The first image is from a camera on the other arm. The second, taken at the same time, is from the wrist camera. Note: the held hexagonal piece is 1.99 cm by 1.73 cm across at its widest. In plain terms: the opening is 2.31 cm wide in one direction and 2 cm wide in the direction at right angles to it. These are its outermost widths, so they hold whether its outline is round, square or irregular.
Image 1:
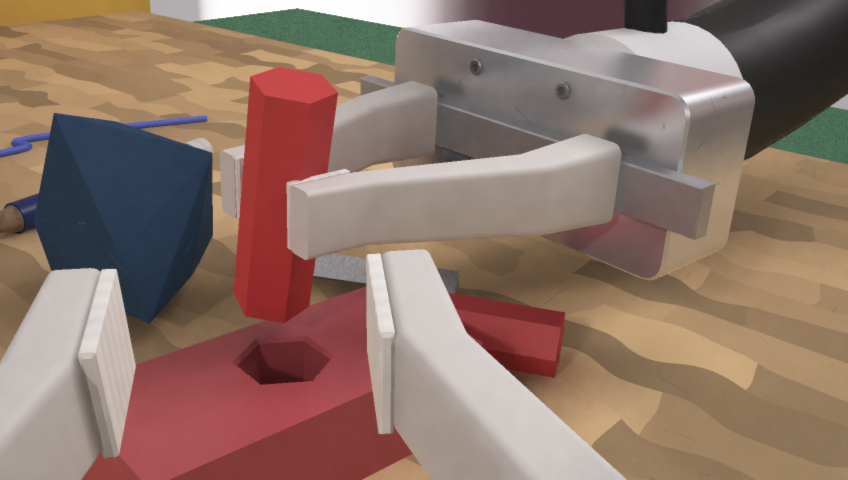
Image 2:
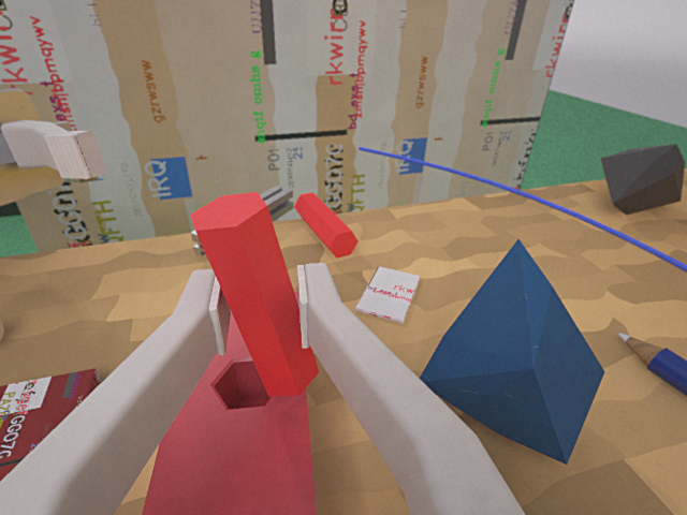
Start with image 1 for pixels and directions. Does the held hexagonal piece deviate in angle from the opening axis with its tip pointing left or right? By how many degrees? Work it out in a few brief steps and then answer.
Tip at (271, 300)
50 mm back along its center line: (289, 127)
If it were straight, that would be at (267, 112)
The difference has a component of 22.2 px right
At about 4.32 px/mm, that's 22.2 / 4.32 = 5.1 mm
Its top leans asin(5.1 / 50) = 6° that way, so its tip points left
=> Left, 6°
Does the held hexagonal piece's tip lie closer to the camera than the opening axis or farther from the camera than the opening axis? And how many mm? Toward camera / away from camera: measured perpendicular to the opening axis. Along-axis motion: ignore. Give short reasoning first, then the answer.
Image 1: tip at (271, 300), opening at (283, 358)
Image 2: tip at (289, 373), opening at (248, 381)
Let g be the gap along the axis, d the offset away from image 1's camera, and s the offset to the right in image 1
s ≈ -2.9 mm
In image 1 it looks 15.3 mm out along the axis: 0.86 g + 0.52 d = 15.3
In image 2 it looks -0.5 mm out along the axis: 0.65 g - 0.51 d - 0.56 s = -0.5
Solving: g = 8.6 mm, d = 15.2 mm
=> Farther, 15.2 mm
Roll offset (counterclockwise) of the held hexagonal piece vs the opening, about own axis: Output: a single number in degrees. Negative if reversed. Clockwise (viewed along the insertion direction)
-14
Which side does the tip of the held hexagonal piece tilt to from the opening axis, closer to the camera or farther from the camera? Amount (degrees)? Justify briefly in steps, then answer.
If it were straight, the held hexagonal piece would be seen about 63° from end-on
It's seen about 53° from end-on
Its top leans 63 - 53 = 10° closer to the camera, so its tip points farther from the camera
=> Farther, 10°
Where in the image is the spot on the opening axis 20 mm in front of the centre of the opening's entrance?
(282, 287)
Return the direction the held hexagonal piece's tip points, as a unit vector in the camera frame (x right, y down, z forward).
[-0.18, 0.83, 0.53]
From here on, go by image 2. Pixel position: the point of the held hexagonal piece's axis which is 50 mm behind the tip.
(241, 246)
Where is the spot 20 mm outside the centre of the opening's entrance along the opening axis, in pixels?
(241, 339)
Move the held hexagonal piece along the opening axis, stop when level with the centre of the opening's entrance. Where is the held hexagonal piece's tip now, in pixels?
(290, 390)
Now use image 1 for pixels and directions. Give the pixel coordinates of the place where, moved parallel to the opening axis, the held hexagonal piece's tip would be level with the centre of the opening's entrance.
(272, 329)
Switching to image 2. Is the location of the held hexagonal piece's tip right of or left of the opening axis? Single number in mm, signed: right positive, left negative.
13.8
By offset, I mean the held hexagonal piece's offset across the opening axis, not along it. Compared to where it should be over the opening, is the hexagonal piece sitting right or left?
right
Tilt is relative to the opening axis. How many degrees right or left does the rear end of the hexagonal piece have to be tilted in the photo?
11° right.
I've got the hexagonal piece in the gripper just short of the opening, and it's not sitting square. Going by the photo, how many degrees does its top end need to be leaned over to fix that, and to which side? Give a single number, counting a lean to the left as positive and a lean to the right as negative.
-11°
